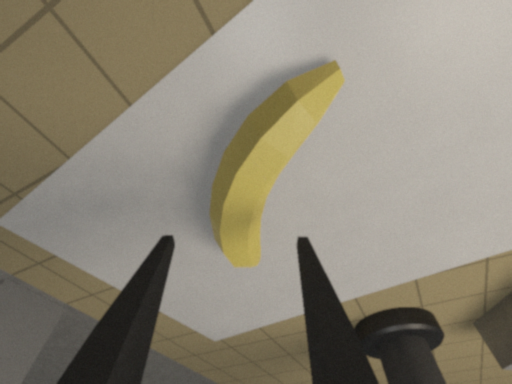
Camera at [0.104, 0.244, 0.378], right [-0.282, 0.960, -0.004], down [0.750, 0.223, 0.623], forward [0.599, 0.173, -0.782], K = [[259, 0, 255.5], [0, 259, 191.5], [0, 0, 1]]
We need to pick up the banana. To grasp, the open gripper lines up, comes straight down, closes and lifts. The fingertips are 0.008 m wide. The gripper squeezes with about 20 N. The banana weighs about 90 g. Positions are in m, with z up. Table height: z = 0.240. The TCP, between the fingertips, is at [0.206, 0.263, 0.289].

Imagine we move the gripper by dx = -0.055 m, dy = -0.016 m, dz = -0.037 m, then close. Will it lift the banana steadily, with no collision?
No.

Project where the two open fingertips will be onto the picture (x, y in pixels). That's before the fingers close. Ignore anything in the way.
[170, 104] and [300, 105]

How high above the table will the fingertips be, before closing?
0.012 m
